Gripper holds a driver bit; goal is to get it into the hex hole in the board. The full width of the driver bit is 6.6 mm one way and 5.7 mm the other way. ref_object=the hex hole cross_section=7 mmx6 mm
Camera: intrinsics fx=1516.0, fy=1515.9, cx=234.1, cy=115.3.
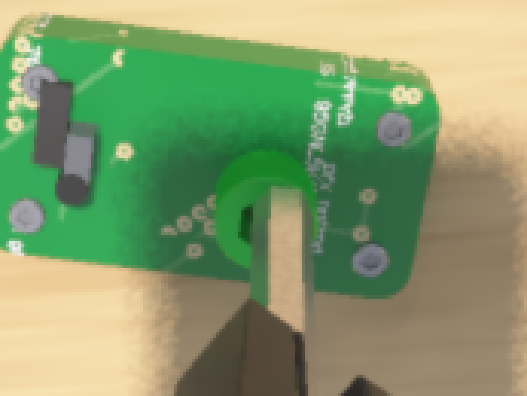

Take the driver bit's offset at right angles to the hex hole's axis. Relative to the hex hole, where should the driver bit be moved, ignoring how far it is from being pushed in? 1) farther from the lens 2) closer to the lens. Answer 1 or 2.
1

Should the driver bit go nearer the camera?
No

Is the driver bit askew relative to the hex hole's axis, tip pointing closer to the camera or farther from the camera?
closer

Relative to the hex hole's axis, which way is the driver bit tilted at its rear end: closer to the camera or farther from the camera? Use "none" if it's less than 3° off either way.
farther

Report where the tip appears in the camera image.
(282, 208)

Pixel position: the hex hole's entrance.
(265, 225)

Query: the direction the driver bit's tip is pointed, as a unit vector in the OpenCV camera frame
[0.03, -0.42, 0.90]

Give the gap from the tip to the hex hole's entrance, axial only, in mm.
1.7

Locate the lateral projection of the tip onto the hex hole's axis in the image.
(266, 231)

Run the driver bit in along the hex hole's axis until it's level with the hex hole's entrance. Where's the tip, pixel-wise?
(281, 202)

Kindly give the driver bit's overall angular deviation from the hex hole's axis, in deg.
7
